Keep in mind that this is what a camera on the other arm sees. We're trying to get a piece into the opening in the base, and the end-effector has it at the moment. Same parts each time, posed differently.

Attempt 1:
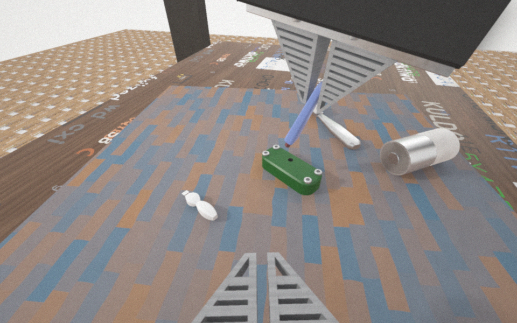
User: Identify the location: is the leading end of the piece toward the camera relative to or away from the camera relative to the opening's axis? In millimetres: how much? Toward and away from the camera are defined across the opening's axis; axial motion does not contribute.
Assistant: 5.5 mm toward
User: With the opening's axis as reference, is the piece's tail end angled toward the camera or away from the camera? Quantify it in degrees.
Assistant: 13° toward
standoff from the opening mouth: 19.9 mm

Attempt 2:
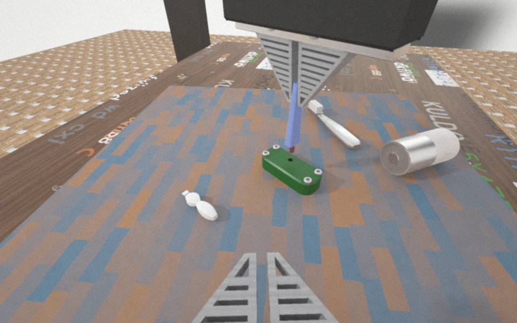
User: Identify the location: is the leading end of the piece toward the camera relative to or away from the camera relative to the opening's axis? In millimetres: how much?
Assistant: 0.0 mm
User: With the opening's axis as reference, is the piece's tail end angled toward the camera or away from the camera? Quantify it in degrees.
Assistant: 0°
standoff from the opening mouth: 9.7 mm

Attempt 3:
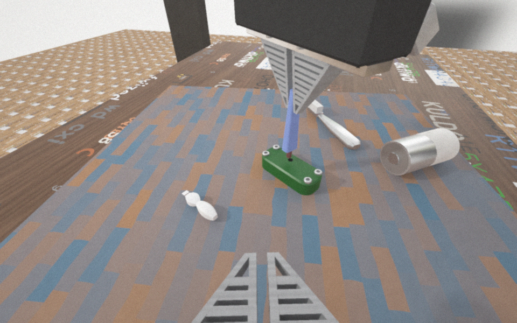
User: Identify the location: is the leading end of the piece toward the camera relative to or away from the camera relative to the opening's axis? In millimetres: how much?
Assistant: 1.9 mm toward
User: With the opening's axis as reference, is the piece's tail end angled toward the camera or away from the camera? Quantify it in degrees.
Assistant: 0°
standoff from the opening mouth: 5.0 mm

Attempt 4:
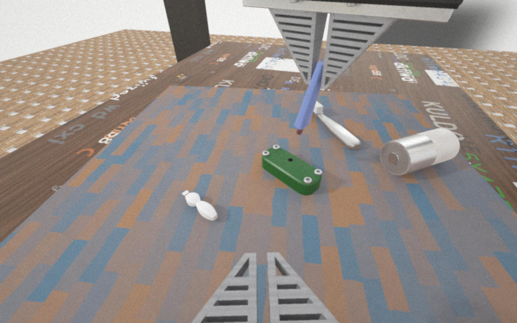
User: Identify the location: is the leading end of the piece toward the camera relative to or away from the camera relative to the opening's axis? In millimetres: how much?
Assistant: 6.8 mm away
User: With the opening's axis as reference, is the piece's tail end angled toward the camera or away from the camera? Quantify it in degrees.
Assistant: 7° toward
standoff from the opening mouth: 25.9 mm

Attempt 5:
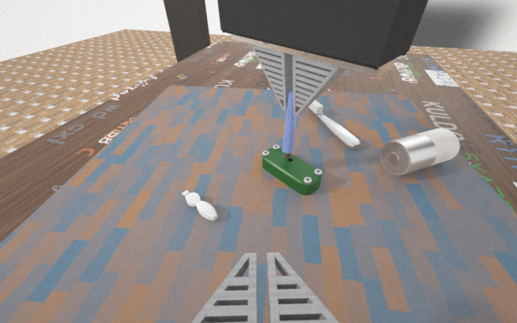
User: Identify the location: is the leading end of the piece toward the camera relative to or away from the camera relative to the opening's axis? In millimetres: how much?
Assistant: 2.1 mm away
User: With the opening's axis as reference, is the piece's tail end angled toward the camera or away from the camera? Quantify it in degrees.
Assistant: 1° toward
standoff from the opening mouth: 1.8 mm

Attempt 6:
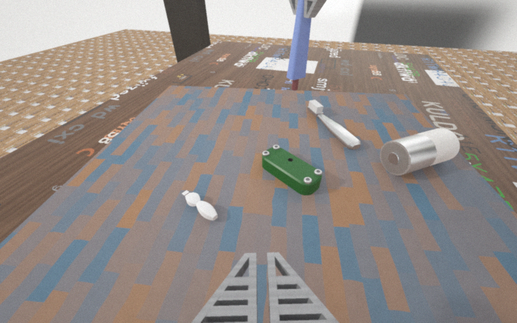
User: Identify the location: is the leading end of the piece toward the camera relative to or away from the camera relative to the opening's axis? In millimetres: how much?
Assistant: 2.7 mm away
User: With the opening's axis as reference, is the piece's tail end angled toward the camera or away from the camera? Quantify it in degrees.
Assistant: 1° toward
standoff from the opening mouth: 67.2 mm

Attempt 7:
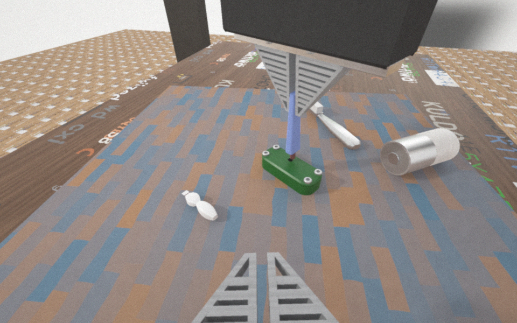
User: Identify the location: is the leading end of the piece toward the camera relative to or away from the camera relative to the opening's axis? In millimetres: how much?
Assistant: 0.3 mm toward
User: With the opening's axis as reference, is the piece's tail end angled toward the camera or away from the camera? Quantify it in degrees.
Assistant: 2° toward
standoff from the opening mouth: 2.8 mm

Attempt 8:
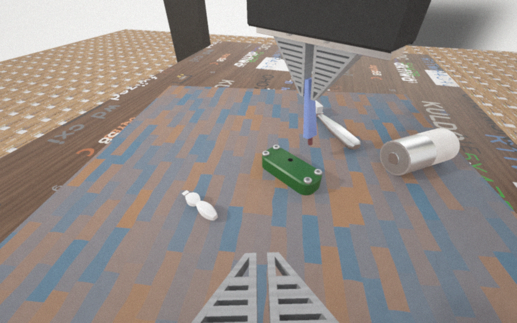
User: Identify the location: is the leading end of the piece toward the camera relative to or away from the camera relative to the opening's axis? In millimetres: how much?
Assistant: 26.4 mm away
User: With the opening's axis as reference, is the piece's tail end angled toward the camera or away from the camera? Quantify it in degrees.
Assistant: 7° away
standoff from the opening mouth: 2.0 mm
